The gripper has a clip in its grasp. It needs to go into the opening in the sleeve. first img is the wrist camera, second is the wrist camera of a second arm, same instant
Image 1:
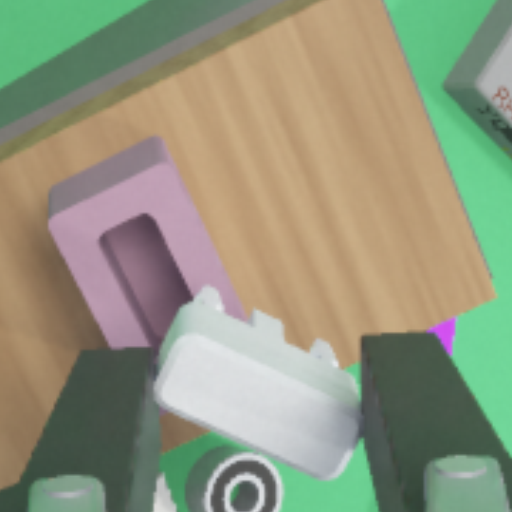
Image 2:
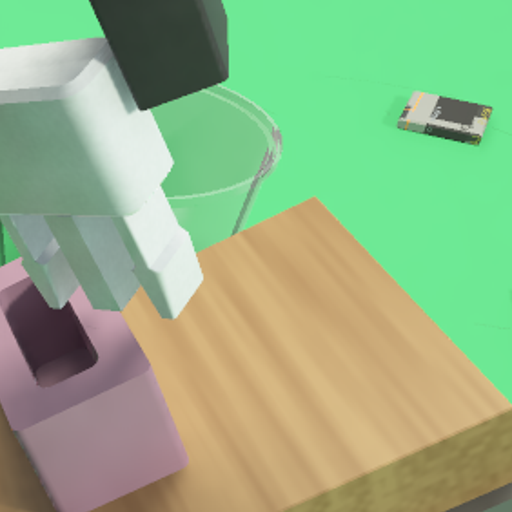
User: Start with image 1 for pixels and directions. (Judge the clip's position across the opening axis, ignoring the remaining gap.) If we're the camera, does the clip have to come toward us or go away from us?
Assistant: toward us

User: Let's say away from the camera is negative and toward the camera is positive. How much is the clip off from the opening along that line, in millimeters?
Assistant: -7.6 mm

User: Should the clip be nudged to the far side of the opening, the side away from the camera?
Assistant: No

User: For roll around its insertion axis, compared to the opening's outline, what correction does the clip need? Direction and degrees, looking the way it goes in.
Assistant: Clockwise 39°

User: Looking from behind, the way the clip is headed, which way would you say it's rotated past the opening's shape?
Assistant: Counterclockwise.

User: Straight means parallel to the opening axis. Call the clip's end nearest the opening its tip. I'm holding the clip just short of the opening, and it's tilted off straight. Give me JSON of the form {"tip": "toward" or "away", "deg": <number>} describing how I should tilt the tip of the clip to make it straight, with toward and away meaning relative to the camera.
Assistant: {"tip": "toward", "deg": 4}

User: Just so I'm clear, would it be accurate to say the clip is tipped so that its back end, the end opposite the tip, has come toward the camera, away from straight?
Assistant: Yes

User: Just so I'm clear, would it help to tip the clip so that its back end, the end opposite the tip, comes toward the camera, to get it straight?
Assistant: No

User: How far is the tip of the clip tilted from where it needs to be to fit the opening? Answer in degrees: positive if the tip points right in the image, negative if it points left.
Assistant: +5°

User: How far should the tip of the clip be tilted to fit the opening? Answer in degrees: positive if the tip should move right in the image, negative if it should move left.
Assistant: -5°

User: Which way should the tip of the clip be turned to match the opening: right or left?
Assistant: Left

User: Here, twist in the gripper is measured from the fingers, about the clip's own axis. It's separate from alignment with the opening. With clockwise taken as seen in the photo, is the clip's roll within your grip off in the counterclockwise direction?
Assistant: No

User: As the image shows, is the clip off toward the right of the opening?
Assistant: Yes

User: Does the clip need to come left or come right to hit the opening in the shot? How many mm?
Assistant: Left, 12.0 mm
